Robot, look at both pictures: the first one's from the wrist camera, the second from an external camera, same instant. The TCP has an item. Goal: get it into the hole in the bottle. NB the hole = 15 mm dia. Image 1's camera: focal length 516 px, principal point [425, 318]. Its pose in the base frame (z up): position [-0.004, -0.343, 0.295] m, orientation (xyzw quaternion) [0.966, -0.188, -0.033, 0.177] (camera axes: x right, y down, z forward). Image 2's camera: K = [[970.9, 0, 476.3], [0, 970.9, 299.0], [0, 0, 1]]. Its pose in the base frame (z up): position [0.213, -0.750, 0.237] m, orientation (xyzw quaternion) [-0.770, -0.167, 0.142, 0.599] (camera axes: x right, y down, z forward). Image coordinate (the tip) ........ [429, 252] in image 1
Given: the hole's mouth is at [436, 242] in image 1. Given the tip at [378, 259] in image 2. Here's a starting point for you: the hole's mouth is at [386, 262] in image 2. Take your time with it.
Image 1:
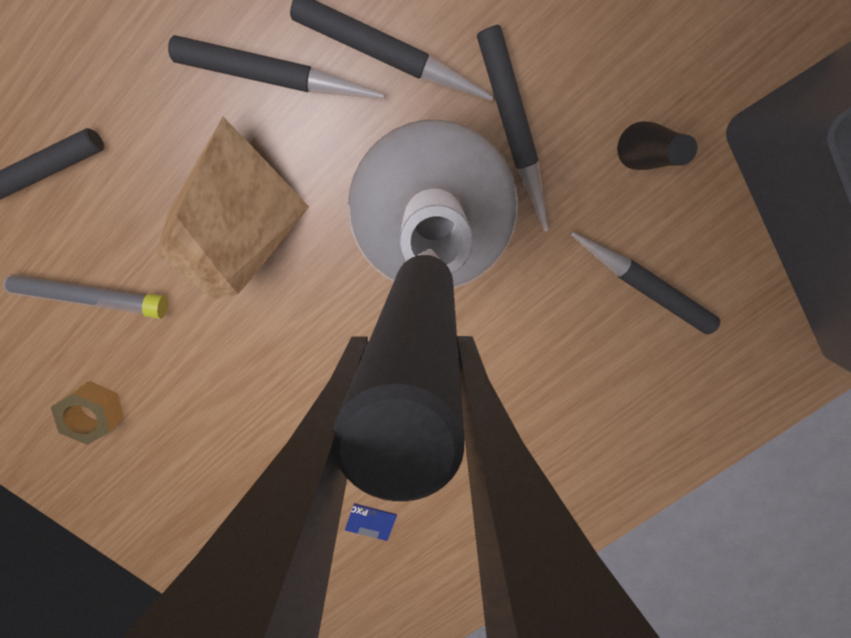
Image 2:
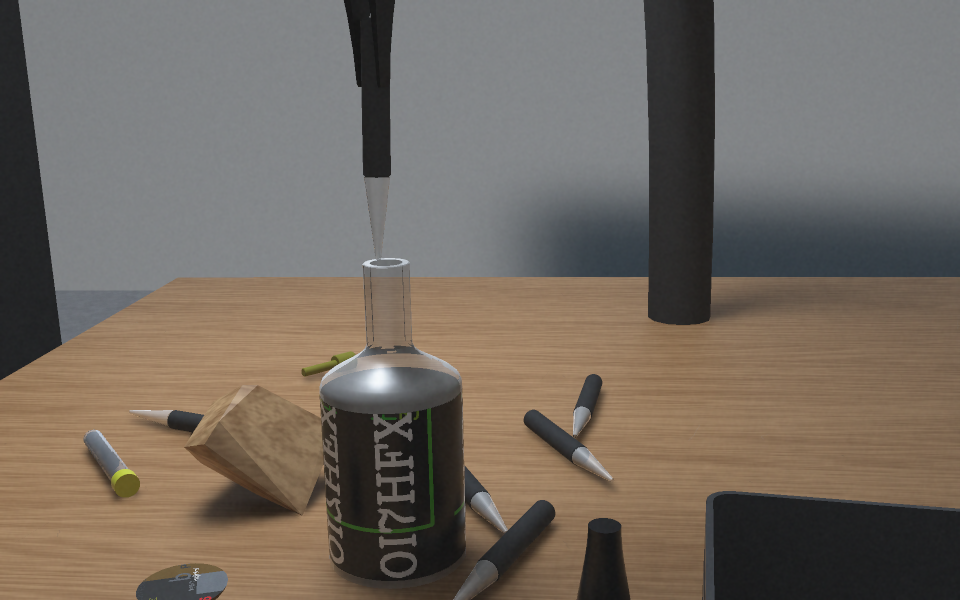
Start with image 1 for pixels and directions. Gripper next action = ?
Tilt the item's tail end 2.2 degrees right and 3.6 degrees down in the image, pivoting on its tip. Move the item 0.20 cm right and 0.28 cm up in the image. Then guide it straight in.
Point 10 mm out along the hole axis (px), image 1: [437, 250]
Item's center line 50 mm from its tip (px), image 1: [422, 296]
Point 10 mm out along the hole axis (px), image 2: [385, 241]
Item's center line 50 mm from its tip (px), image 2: [376, 149]
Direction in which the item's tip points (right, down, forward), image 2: [0.00, 0.99, 0.17]
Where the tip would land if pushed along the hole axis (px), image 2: [378, 262]
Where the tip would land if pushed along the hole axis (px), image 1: [429, 251]
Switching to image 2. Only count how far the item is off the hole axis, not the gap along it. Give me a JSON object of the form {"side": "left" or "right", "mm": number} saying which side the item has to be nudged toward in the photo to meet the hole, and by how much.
{"side": "right", "mm": 3.4}
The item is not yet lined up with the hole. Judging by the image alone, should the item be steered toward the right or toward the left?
Toward the right
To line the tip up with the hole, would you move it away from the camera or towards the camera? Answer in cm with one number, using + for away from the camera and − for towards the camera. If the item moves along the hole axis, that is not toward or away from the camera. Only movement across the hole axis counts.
+0.01
